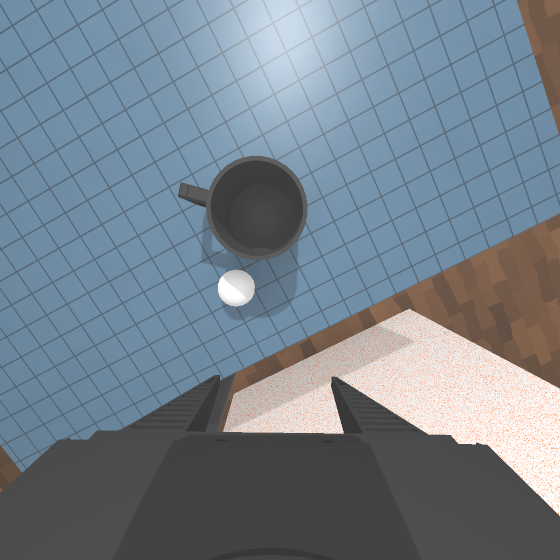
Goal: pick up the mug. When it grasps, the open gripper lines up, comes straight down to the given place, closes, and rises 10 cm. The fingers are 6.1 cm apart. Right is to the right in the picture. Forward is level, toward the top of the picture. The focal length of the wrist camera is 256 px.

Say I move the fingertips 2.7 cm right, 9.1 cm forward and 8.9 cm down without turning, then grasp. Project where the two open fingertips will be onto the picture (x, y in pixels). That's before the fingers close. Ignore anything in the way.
[271, 220] and [344, 222]

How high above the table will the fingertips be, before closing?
7.5 cm

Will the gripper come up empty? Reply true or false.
false

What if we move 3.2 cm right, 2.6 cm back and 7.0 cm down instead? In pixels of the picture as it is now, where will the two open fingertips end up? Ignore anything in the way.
[278, 362] and [351, 363]

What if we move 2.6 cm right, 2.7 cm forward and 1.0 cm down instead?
[267, 326] and [374, 327]

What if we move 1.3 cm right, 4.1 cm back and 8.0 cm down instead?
[257, 373] and [326, 374]

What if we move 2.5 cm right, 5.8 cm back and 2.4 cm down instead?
[268, 439] and [359, 441]

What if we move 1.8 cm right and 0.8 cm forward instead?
[252, 365] and [364, 367]

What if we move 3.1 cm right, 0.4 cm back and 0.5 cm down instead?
[276, 380] and [382, 381]

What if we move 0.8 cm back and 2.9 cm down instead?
[230, 368] and [322, 369]

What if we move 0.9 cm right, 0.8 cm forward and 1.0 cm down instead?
[238, 357] and [343, 359]
